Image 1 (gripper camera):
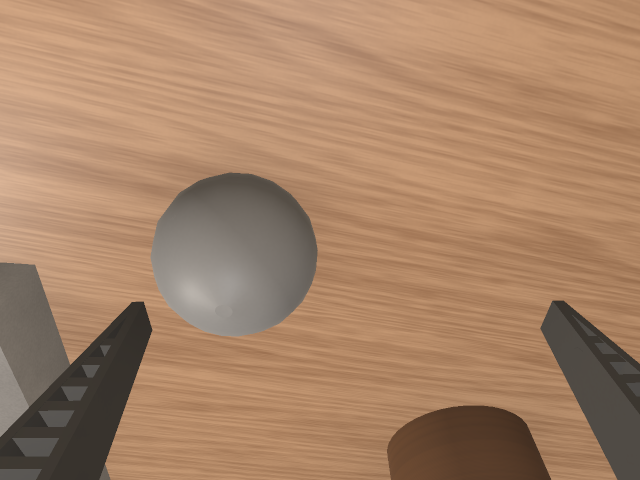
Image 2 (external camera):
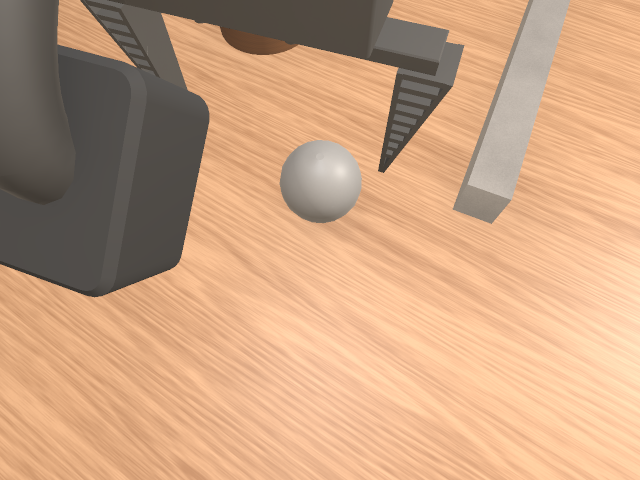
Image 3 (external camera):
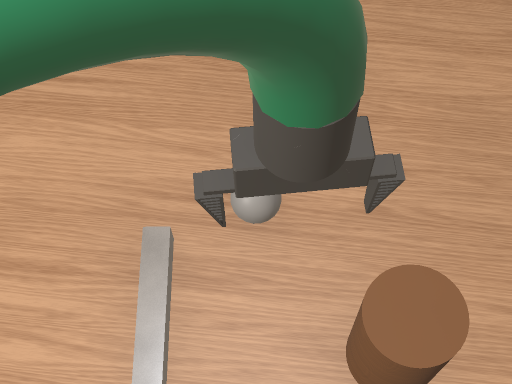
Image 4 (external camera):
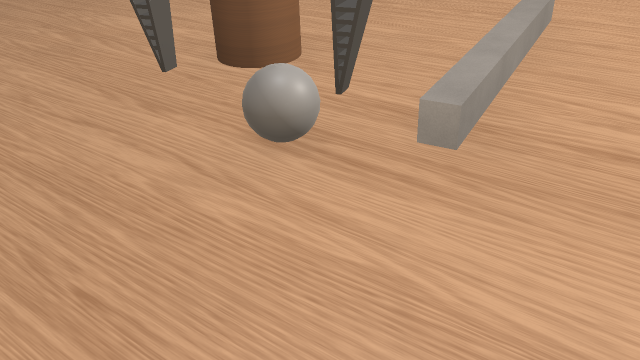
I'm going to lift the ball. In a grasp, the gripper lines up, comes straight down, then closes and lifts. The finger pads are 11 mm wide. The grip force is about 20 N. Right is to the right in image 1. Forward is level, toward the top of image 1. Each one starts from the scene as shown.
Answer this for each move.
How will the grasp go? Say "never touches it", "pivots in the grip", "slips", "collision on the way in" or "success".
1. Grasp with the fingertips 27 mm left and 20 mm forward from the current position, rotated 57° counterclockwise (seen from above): success
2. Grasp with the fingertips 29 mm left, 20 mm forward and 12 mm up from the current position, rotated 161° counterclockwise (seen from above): slips
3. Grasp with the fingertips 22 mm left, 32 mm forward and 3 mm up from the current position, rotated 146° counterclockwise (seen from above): slips
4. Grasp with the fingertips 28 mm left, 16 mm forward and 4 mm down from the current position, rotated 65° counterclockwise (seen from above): success
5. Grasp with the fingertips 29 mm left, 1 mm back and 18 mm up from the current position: never touches it
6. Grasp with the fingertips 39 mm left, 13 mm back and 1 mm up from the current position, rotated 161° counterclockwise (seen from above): never touches it
